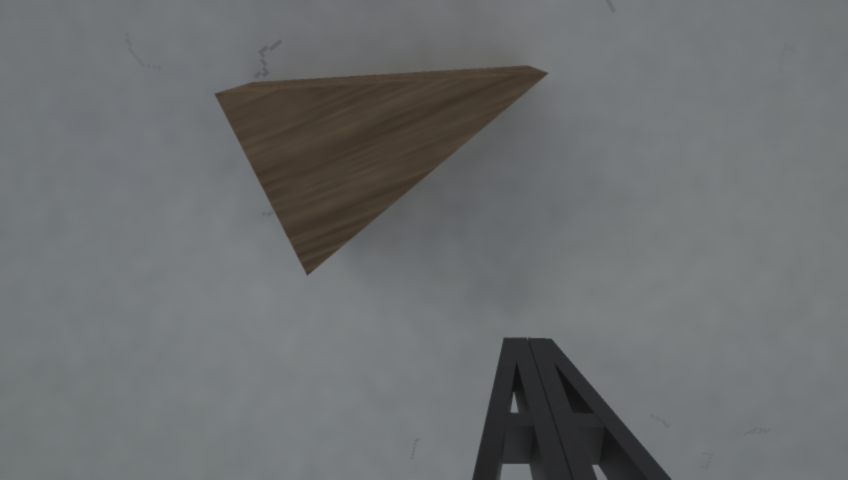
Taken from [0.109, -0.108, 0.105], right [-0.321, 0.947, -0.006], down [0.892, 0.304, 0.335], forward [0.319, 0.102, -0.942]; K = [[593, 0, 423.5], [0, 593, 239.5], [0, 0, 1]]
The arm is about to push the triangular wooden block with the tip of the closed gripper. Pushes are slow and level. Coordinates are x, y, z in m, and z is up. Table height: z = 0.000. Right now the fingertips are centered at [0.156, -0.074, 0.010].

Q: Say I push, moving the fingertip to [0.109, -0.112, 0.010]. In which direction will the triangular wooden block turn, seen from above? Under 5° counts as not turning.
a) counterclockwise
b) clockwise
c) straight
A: a

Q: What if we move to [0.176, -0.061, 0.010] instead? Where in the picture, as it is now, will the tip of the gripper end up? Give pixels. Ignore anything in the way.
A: [547, 458]
